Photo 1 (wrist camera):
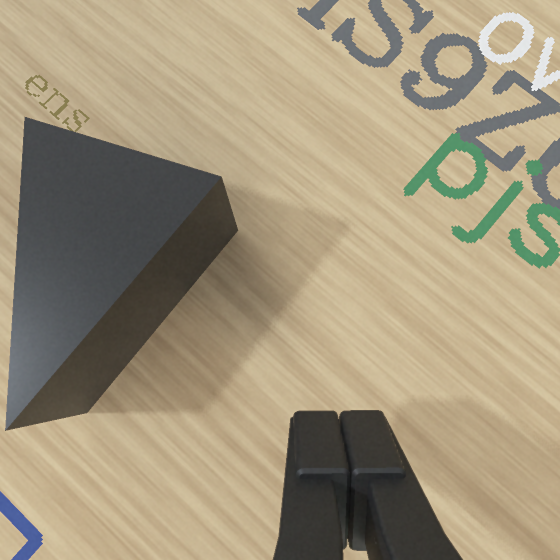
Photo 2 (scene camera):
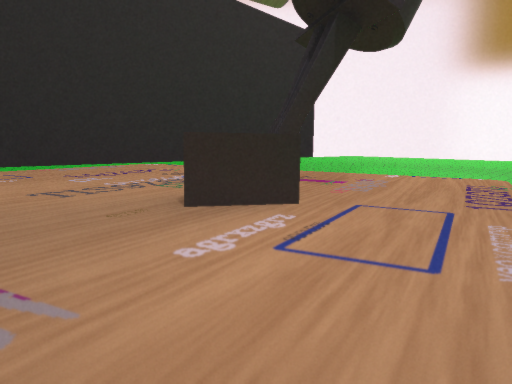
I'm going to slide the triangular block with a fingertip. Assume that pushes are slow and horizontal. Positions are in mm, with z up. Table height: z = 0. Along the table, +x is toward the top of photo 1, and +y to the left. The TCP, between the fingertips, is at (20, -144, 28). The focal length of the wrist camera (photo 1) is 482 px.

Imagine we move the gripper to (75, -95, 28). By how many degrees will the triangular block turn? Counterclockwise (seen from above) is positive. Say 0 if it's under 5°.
37
